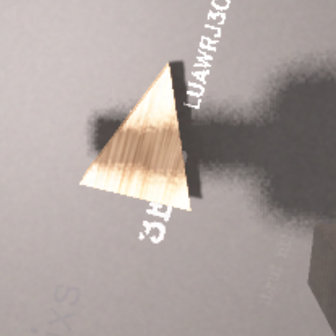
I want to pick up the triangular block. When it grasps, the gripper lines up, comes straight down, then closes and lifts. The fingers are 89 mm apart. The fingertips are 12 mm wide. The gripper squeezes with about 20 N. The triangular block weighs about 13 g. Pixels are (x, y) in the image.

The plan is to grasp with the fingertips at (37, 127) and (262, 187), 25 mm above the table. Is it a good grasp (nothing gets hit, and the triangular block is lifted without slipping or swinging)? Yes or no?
No
